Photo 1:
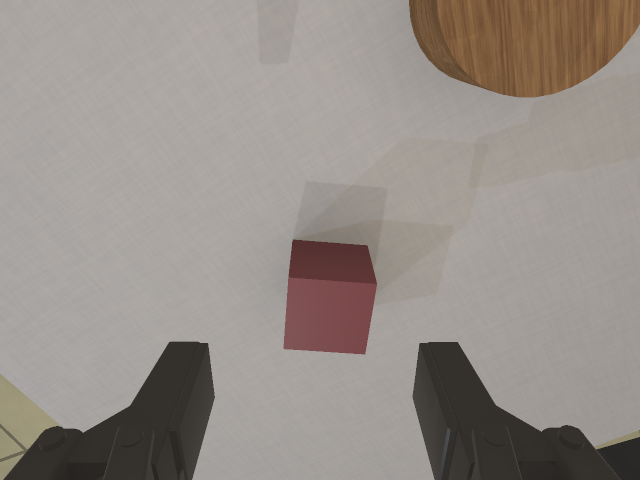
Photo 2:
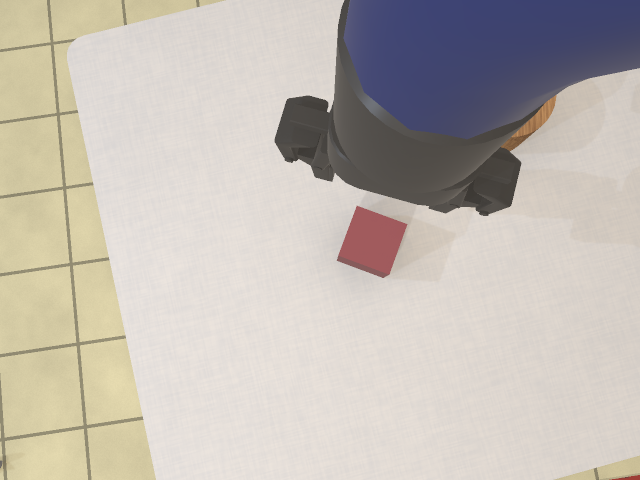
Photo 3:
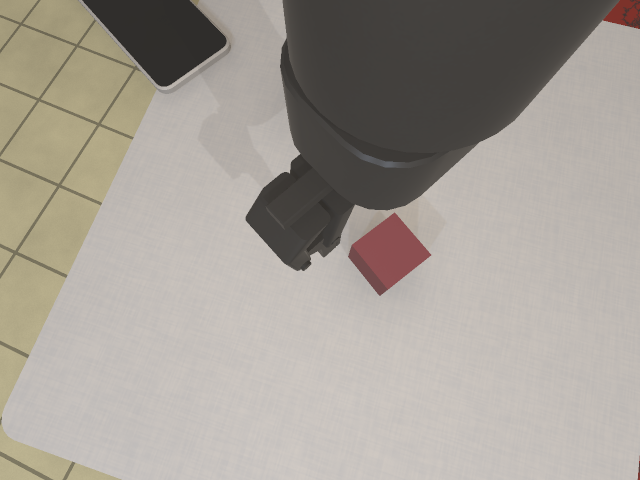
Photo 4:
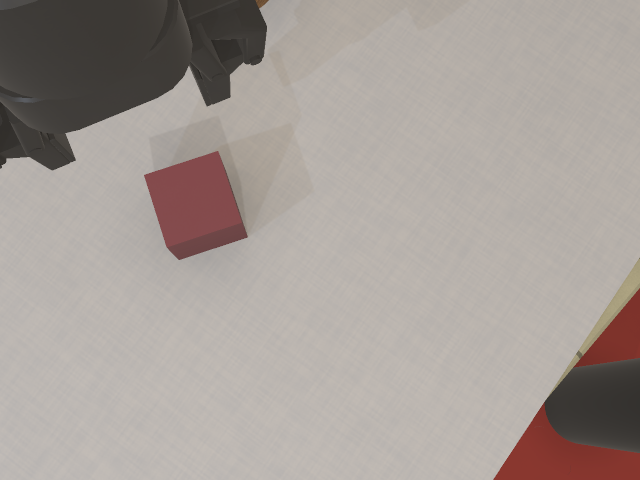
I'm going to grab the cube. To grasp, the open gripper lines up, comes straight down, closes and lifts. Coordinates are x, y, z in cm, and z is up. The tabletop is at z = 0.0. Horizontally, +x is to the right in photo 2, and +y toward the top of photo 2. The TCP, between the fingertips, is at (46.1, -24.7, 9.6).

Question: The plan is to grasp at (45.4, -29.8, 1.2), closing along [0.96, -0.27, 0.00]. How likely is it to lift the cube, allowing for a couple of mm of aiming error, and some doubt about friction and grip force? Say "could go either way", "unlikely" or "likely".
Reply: could go either way
